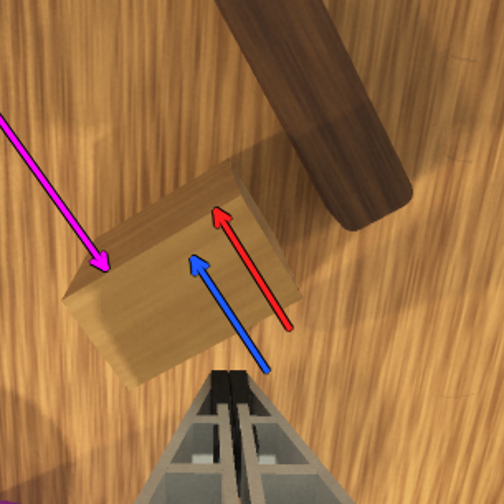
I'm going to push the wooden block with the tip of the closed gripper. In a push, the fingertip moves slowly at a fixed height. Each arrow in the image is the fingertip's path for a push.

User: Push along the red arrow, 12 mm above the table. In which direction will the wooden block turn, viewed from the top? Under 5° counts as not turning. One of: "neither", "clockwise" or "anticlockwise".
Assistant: anticlockwise
